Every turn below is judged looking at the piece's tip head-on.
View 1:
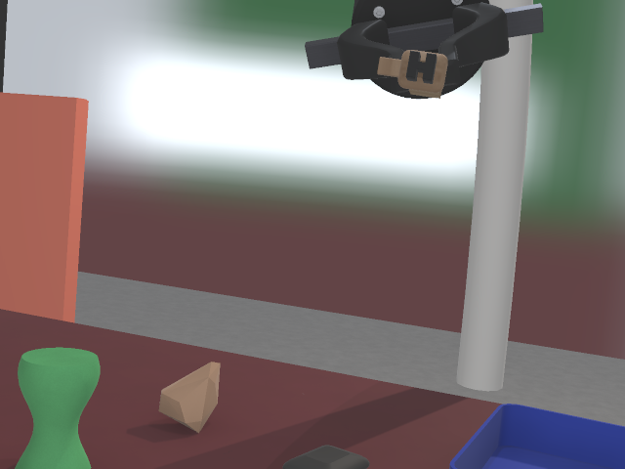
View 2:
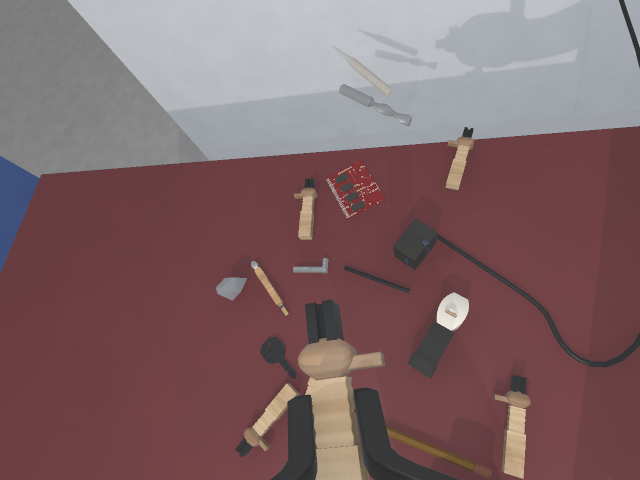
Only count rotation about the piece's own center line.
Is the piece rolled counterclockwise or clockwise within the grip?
Clockwise
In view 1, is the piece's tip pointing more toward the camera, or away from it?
Toward
